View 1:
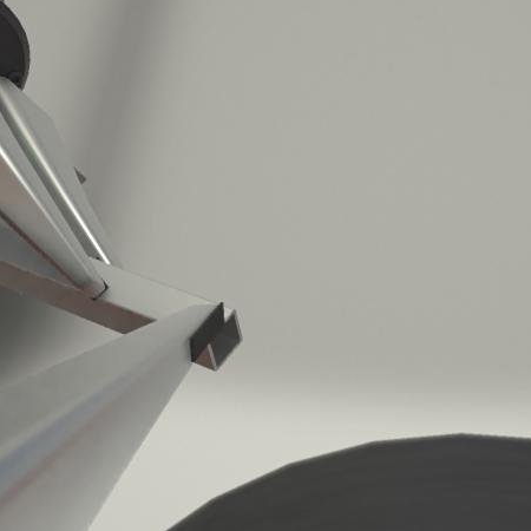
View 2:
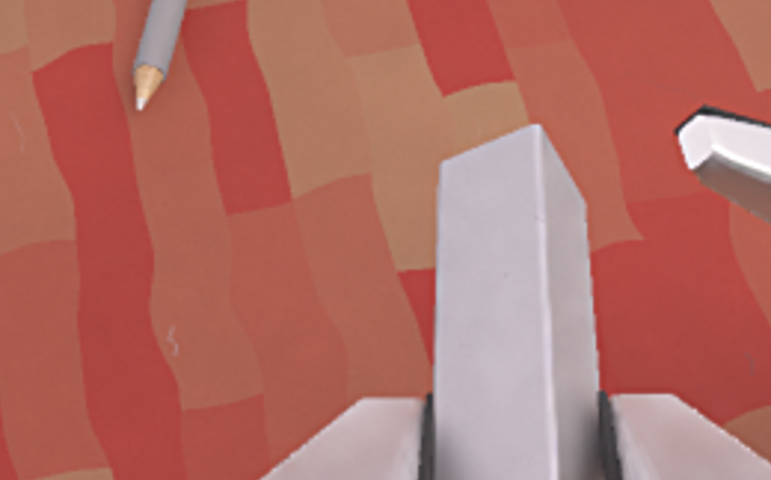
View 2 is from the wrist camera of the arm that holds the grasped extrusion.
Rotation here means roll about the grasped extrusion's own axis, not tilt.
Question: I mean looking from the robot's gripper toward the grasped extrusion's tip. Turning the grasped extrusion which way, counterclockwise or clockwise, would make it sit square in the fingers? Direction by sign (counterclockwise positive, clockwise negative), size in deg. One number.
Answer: -25

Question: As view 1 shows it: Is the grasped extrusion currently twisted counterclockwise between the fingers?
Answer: No

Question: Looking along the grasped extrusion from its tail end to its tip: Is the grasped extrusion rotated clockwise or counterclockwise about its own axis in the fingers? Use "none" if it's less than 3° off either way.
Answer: Counterclockwise

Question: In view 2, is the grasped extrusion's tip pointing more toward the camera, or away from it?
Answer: Away
